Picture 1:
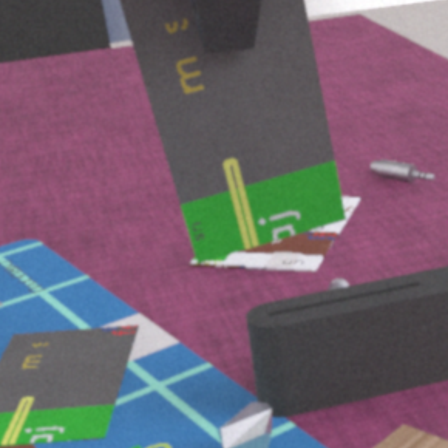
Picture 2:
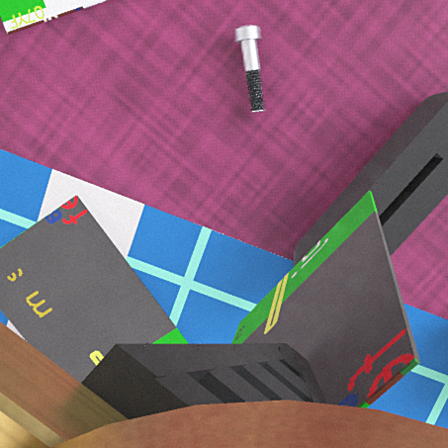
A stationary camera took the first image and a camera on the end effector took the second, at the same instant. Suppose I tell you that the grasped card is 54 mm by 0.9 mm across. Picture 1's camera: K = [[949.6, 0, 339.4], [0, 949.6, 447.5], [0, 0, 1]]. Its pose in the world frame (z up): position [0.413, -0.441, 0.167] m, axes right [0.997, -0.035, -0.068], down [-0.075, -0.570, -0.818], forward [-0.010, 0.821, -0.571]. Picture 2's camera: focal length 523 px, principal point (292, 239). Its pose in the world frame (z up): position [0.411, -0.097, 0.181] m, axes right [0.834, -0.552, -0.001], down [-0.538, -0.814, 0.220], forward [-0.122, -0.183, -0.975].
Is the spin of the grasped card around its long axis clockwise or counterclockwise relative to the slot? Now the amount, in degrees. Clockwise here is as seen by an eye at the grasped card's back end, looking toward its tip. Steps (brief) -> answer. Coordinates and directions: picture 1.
Across its tip, its midline runs from (201, 262) to (342, 220)
Matched to the slot, that would run from (201, 263) to (341, 219)
So it's rolled about 1° clockwise
=> clockwise, 1°
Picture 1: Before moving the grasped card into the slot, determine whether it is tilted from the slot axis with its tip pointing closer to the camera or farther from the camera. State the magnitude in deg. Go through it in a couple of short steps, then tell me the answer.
If it were straight, the grasped card would be seen about 68° from end-on
It's seen about 67° from end-on
Its back end leans 68 - 67 = 1° closer to the camera, so its tip points farther from the camera
=> farther, 1°
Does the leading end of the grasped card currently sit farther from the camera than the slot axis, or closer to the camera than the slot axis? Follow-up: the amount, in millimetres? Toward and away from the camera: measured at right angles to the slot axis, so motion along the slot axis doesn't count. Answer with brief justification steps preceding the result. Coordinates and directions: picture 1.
Picture 1: tip at (272, 241), slot at (345, 298)
Picture 2: tip at (302, 260), slot at (378, 224)
Let g be the gap along the axis, d the offset away from picture 1's camera, and s the offset to the right in picture 1
s ≈ -23.5 mm
In picture 1 it looks 21.5 mm out along the axis: 0.9 g + 0.44 d + 0.02 s = 21.5
In picture 2 it looks -5.3 mm out along the axis: 0.25 g - 0.97 d + 0.08 s = -5.3
Solving: g = 20.1 mm, d = 8.7 mm
=> farther, 8.7 mm
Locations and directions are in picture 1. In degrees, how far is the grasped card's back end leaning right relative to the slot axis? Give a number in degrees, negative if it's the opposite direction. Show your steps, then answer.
Tip at (272, 241)
50 mm back along its center line: (237, 96)
If it were straight, that would be at (255, 92)
The difference has a component of 18.2 px left
At about 3.17 px/mm, that's 18.2 / 3.17 = 5.7 mm
Its back end leans asin(5.7 / 50) = 7° that way, so its tip points right
=> -7
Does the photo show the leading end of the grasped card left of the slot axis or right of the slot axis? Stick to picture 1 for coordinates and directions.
left
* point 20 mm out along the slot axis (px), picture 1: (341, 245)
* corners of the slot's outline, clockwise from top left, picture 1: (267, 313), (418, 282), (421, 285), (269, 316)
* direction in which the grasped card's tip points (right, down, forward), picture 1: [0.18, 0.79, 0.59]
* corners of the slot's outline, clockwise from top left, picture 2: (436, 152), (443, 159), (322, 291), (316, 285)
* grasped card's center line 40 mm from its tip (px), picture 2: (290, 326)
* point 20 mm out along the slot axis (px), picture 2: (389, 237)
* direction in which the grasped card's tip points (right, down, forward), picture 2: [0.08, -0.30, 0.95]
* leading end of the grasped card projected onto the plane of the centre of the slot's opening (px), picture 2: (301, 244)
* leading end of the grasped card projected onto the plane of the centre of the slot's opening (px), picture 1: (278, 294)
